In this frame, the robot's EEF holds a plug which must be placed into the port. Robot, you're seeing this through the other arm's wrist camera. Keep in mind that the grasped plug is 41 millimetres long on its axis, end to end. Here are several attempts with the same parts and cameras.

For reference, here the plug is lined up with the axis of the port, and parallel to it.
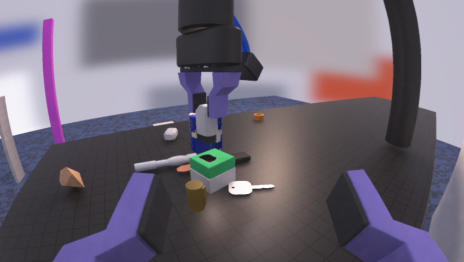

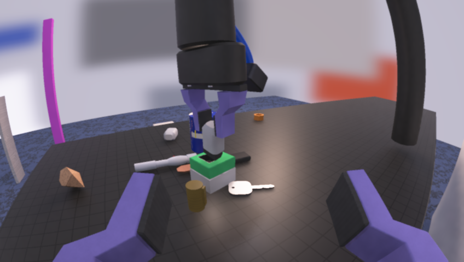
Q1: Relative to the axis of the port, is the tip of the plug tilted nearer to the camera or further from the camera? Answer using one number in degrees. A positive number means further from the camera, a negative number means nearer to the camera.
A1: 15
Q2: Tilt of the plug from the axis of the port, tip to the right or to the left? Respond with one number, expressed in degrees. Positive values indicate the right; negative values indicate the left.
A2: 0
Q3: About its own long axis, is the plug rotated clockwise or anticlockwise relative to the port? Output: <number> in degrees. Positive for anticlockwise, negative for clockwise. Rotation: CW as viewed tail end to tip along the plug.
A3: 1

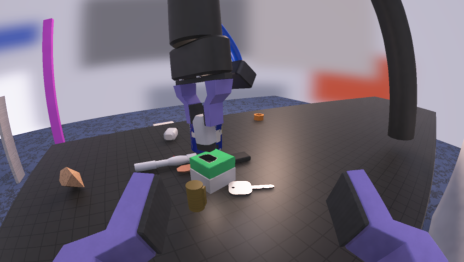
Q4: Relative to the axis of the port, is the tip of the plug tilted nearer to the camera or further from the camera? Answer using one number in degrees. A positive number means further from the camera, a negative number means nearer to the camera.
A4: -3
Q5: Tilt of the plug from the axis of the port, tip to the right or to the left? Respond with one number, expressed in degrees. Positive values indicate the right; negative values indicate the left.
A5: 7
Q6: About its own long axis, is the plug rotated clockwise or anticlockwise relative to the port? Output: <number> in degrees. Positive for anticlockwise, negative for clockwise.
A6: 5

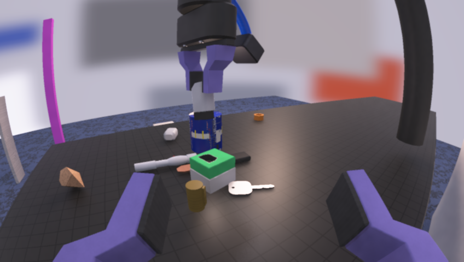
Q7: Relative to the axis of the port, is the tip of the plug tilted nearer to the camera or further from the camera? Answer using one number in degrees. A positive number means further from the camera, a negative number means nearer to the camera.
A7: -11
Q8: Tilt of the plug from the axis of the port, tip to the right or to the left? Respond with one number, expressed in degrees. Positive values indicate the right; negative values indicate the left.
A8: 4
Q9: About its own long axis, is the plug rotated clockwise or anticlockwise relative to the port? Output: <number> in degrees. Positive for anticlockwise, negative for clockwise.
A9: 1
